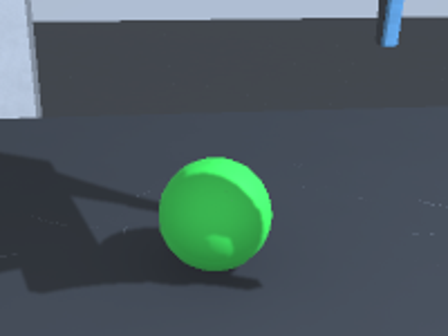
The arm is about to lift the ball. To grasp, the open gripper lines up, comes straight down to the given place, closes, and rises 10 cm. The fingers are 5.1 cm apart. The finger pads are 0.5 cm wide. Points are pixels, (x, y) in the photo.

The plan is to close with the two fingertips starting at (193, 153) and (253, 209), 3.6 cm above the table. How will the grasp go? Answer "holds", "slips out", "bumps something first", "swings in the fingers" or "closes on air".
slips out
